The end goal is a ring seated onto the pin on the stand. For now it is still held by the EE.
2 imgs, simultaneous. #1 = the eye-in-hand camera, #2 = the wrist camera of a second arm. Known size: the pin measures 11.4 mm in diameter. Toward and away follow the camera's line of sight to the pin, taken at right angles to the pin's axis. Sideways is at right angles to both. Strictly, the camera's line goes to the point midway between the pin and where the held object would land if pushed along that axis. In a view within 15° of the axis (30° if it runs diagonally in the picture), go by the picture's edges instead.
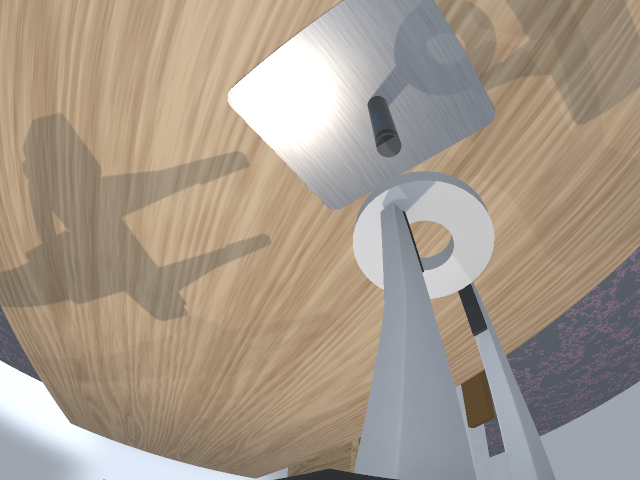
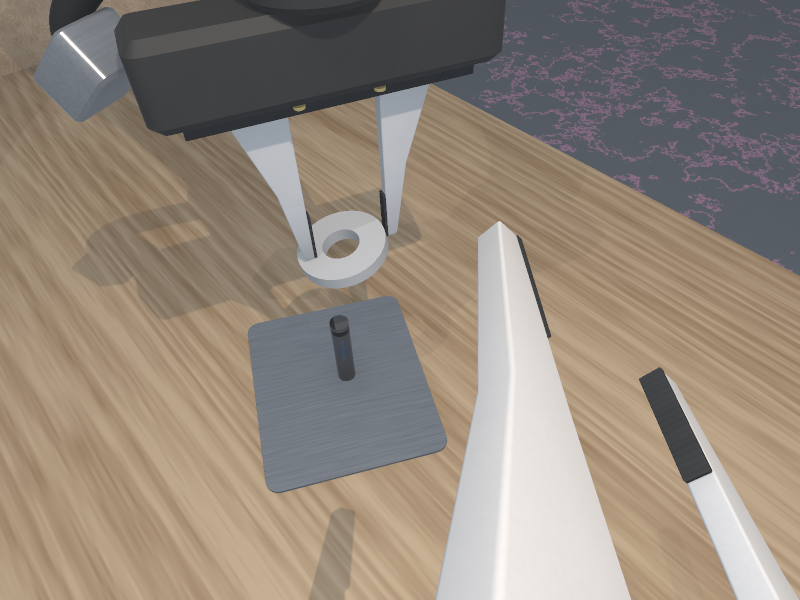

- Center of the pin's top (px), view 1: (389,146)
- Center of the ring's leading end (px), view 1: (423,234)
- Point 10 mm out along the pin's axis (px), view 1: (391,157)
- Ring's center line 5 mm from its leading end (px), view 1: (423,242)
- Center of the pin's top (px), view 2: (338,322)
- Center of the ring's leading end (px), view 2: (344,252)
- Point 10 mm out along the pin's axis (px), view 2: (337,311)
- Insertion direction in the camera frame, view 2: [0.02, 0.66, 0.75]
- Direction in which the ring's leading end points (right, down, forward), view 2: [0.20, 0.58, 0.79]
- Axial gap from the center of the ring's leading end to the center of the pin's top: 53 mm
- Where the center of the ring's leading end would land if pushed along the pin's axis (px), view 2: (352,317)
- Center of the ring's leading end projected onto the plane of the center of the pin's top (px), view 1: (401,158)
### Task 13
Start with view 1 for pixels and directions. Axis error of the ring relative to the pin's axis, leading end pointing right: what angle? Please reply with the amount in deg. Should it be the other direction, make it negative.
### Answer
5
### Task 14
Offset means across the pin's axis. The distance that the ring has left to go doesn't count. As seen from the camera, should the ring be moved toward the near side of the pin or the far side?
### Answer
near
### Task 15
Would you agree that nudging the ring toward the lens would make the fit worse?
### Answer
No
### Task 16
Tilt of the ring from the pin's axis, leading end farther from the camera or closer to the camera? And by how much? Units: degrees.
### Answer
10° farther
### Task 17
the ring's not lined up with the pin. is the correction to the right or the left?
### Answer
to the left
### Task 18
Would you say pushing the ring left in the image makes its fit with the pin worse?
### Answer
No
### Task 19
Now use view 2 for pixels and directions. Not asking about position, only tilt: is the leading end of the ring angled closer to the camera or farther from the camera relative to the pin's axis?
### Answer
Farther
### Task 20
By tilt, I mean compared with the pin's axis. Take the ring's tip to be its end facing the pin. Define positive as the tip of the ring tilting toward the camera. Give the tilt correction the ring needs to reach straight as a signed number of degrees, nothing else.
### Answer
3
